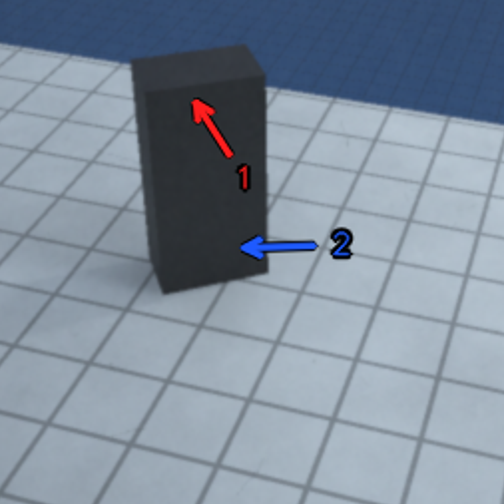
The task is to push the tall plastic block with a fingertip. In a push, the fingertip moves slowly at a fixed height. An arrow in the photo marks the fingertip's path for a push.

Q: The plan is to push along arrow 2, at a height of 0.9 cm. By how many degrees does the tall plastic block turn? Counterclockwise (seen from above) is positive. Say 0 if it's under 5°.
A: 0
